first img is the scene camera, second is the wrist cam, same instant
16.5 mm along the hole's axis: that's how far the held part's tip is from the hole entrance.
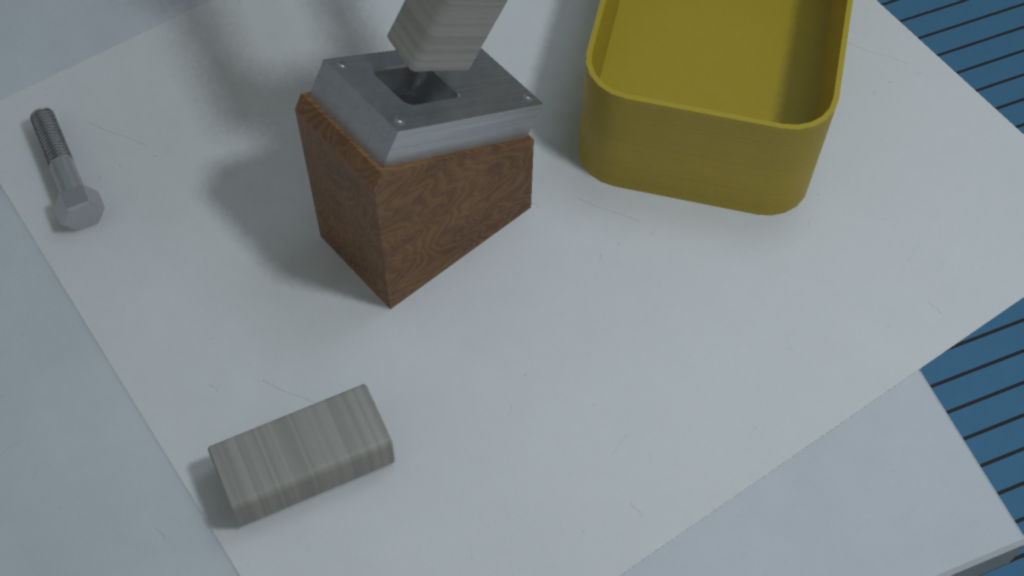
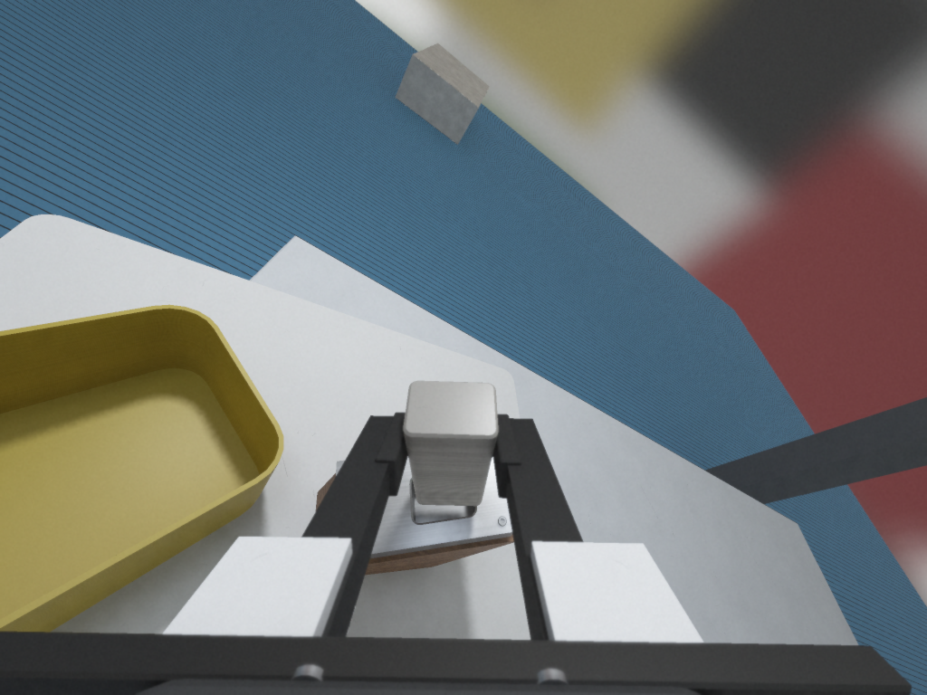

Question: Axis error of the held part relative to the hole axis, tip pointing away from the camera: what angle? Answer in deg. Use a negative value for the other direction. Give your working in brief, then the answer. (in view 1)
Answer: If it were straight, the held part would be seen about 63° from end-on
It's seen about 59° from end-on
Its tail end leans 63 - 59 = 4° closer to the camera, so its tip points farther from the camera
Final answer: 4
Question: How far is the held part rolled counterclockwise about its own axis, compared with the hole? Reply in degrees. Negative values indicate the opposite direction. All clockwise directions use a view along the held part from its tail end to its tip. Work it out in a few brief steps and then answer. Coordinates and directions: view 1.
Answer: Across its tip, its midline runs from (415, 36) to (440, 70)
Matched to the hole, that would run from (412, 36) to (443, 70)
So it's rolled about 9° clockwise
Final answer: -9
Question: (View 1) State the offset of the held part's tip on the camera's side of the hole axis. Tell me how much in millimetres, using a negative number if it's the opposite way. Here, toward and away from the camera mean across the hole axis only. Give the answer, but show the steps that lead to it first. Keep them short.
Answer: View 1: tip at (427, 53), hole at (417, 82)
View 2: tip at (449, 482), hole at (442, 495)
Let g be the gap along the axis, d the offset away from view 1's camera, and s the offset to the right in view 1
s ≈ -0.9 mm
In view 1 it looks 12.4 mm out along the axis: 0.88 g + 0.47 d = 12.4
In view 2 it looks 4.1 mm across the axis (right is positive): -0.81 d - 0.59 s = 4.1
Solving: g = 16.4 mm, d = -4.4 mm
Final answer: 4.4
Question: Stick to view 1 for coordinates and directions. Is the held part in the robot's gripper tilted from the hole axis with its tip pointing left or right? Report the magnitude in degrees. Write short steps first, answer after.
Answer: Tip at (427, 53)
20 mm back along its center line: (448, 15)
If it were straight, that would be at (446, 11)
The difference has a component of 3.3 px right
At about 2.55 px/mm, that's 3.3 / 2.55 = 1.3 mm
Its tail end leans asin(1.3 / 20) = 4° that way, so its tip points left
Final answer: 4° left
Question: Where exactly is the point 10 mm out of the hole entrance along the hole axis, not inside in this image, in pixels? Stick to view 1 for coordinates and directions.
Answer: (426, 62)
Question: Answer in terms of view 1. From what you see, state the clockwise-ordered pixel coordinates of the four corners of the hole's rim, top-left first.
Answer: (371, 70), (426, 62), (461, 95), (407, 104)
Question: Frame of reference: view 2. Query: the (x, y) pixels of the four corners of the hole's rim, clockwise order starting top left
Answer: (410, 477), (469, 469), (476, 514), (413, 523)
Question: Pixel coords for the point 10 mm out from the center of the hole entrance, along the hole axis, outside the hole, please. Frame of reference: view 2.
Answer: (442, 490)
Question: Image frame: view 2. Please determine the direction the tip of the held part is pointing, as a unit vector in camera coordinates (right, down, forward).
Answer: [-0.04, 0.66, 0.75]
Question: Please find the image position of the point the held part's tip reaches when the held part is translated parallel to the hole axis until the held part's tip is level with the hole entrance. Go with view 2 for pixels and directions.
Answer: (450, 490)
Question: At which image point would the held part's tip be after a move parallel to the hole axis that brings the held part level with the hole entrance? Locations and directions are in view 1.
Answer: (413, 86)
